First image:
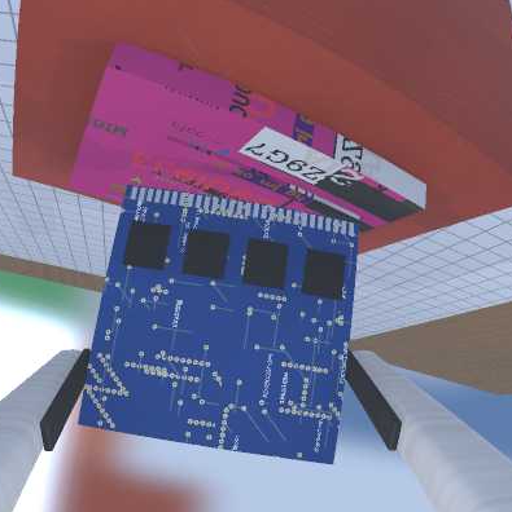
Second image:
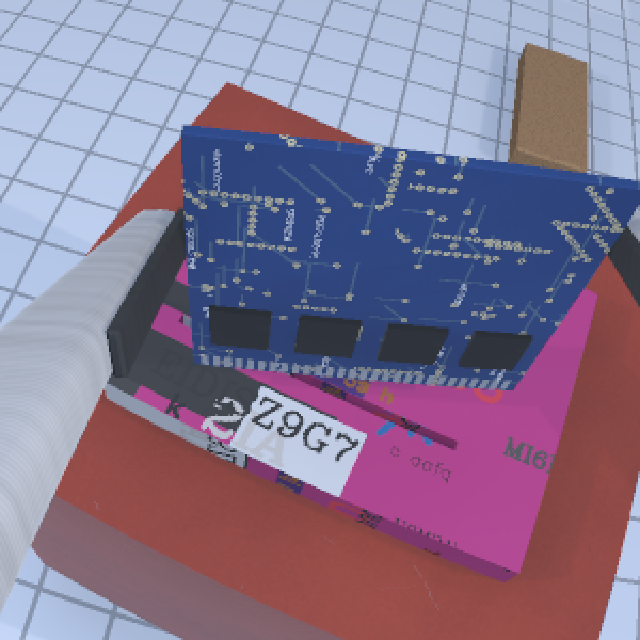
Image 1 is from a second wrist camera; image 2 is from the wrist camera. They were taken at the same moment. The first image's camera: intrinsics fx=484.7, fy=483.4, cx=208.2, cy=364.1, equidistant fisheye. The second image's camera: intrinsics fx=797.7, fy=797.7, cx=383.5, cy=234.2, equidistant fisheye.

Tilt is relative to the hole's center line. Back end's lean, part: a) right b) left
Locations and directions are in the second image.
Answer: b
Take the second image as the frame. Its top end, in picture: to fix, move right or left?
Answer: right
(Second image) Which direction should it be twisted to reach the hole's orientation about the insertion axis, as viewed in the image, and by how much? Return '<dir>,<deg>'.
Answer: clockwise,21
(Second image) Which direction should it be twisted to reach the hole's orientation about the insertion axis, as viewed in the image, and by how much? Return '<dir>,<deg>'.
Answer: clockwise,21
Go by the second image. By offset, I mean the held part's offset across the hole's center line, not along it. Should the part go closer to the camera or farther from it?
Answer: Farther
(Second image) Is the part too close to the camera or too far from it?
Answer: Too close
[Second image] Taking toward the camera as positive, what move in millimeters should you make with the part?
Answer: -0.9 mm
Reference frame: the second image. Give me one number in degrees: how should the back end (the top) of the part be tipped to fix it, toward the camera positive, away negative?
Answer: -2°
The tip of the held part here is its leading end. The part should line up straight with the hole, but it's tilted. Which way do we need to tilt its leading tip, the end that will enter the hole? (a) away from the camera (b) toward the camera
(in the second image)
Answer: b
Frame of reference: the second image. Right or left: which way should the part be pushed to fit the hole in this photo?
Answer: It should be pushed to the left.
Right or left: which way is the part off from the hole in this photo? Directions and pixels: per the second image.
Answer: It's off to the right.
